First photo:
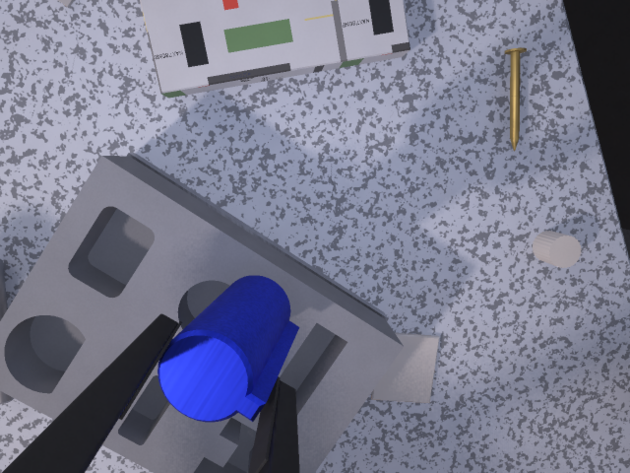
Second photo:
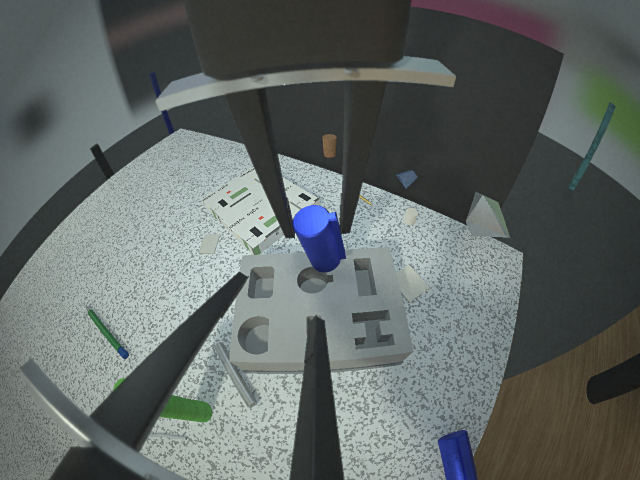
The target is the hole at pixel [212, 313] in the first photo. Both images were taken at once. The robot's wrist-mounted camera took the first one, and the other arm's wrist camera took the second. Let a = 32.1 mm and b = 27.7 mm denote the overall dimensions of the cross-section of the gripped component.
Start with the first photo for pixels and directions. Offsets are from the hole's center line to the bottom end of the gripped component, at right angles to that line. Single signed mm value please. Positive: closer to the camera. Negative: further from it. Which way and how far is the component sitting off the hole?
10.1
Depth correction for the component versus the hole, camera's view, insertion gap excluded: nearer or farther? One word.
farther
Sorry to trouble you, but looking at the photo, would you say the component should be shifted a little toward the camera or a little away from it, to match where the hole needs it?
away
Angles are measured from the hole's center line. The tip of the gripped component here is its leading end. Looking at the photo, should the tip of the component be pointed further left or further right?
It should be pointed further left.
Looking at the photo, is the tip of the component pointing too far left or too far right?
It's pointing too far right.
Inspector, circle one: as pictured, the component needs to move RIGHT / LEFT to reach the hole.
Left
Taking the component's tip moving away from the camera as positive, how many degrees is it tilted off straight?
-5°
